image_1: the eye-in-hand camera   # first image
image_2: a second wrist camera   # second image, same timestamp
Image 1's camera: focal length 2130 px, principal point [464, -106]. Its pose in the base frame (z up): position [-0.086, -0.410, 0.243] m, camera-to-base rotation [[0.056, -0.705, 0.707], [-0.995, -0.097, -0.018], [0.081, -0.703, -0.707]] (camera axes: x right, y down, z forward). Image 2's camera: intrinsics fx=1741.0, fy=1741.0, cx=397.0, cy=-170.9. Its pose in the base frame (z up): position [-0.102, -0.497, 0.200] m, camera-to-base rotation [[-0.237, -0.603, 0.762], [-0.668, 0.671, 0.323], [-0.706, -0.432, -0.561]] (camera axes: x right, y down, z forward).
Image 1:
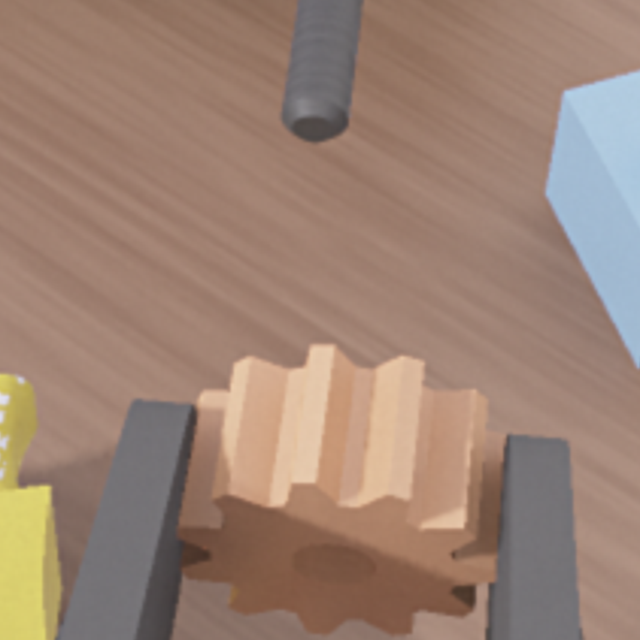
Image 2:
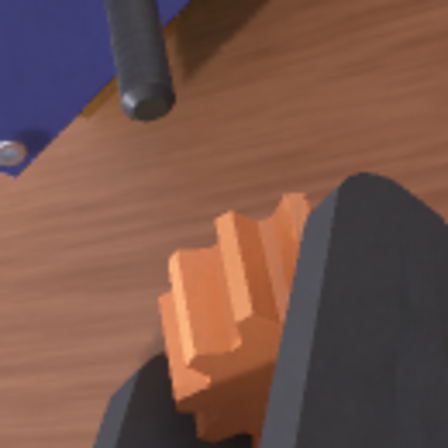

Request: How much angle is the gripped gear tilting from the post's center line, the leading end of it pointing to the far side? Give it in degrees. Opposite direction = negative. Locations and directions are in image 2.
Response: -1
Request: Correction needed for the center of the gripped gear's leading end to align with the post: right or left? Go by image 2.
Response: left
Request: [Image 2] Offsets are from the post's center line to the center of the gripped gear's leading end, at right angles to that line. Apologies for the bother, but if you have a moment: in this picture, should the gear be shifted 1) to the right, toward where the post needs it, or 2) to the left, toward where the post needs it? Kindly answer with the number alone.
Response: 2
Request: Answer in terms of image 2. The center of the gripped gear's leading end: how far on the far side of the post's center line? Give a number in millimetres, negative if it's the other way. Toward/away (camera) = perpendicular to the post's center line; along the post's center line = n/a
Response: 2.2
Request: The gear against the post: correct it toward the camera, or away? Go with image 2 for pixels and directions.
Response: toward the camera
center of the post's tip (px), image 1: [313, 129]
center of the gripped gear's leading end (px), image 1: [350, 429]
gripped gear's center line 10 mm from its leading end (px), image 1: [335, 549]
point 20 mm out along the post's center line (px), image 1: [285, 337]
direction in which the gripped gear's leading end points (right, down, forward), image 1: [0.08, -0.72, 0.69]
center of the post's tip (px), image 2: [149, 109]
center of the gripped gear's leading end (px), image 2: [284, 275]
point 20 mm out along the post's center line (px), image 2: [177, 264]
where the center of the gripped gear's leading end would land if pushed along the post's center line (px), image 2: [243, 103]
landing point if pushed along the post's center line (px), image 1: [375, 195]
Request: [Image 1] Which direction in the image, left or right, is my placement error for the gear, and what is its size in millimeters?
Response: Right, 5.8 mm
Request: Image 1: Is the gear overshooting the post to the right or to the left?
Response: right
